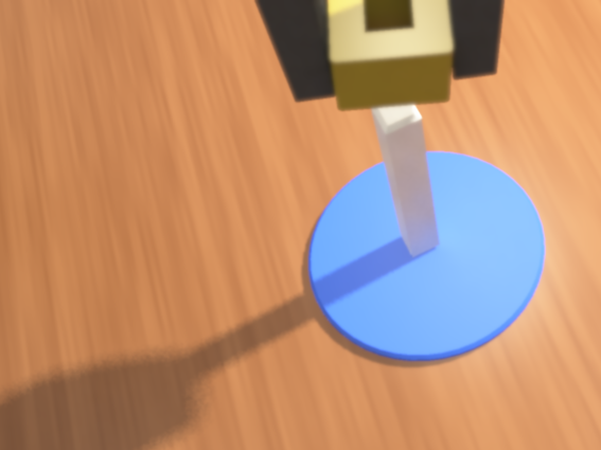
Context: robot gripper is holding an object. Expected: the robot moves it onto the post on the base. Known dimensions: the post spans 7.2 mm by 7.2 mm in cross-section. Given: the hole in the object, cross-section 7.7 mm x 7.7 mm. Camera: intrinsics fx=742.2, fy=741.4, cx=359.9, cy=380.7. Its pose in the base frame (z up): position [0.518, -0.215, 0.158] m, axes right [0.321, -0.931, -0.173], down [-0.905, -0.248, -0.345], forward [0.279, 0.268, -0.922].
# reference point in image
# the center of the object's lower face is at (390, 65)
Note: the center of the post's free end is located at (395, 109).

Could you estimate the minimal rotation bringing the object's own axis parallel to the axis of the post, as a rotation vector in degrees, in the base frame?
[-5, -4, 0]
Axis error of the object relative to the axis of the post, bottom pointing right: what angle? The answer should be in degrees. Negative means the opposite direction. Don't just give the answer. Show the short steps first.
Bottom at (390, 65)
10 mm back along its center line: (388, 16)
If it were straight, that would be at (382, 18)
The difference has a component of 6.8 px right
At about 6.39 px/mm, that's 6.8 / 6.39 = 1.1 mm
Its back end leans asin(1.1 / 10) = 6° that way, so its bottom points left
Answer: -6
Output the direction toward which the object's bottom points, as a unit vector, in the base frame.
[-0.06, 0.09, -0.99]
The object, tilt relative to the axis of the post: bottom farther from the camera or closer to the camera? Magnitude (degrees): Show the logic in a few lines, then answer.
Bottom at (390, 65)
10 mm back along its center line: (388, 16)
If it were straight, that would be at (382, 18)
The difference has a component of 0.9 px farther from the camera
At about 4.76 px/mm, that's 0.9 / 4.76 = 0.2 mm
Its back end leans asin(0.2 / 10) = 1° that way, so its bottom points closer to the camera
Answer: Closer, 1°
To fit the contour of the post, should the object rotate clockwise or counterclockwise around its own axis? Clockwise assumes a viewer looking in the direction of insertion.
Counterclockwise
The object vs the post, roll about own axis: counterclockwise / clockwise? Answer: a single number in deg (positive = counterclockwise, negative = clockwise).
-20
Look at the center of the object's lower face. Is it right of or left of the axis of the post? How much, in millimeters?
Right, 0.6 mm
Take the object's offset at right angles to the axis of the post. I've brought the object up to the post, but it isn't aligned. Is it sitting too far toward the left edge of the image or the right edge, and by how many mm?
The right edge, 0.6 mm
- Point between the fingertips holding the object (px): (391, 52)
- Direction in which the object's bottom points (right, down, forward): [0.07, 0.38, 0.92]
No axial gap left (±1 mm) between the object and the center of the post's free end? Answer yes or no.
No
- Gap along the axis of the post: 10.2 mm
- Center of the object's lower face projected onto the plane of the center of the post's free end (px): (398, 106)
